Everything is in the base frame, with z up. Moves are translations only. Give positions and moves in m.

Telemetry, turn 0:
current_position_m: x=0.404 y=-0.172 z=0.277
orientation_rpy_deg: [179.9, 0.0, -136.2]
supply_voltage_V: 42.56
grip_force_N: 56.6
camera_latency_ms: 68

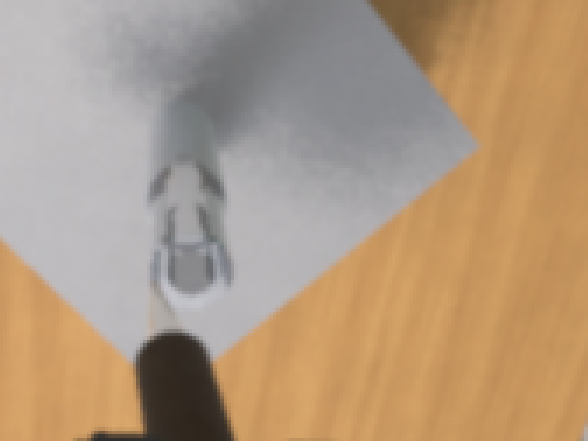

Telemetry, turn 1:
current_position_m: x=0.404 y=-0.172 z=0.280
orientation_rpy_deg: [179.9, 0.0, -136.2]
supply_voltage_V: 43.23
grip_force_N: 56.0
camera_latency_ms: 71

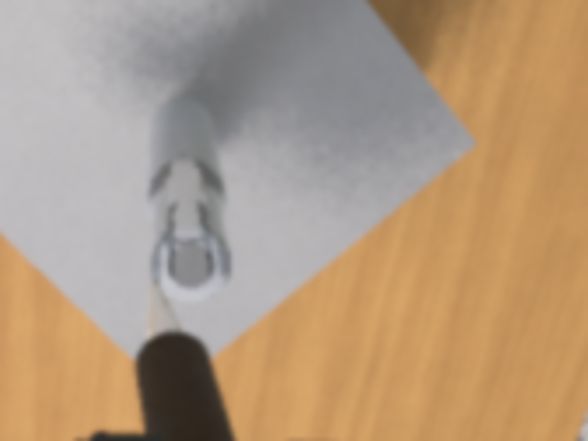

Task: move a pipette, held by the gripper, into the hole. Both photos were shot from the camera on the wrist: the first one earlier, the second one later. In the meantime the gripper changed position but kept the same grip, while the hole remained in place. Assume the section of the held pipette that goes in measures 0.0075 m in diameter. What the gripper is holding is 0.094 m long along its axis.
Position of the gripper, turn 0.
x=0.404 y=-0.172 z=0.277
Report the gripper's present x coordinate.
0.404
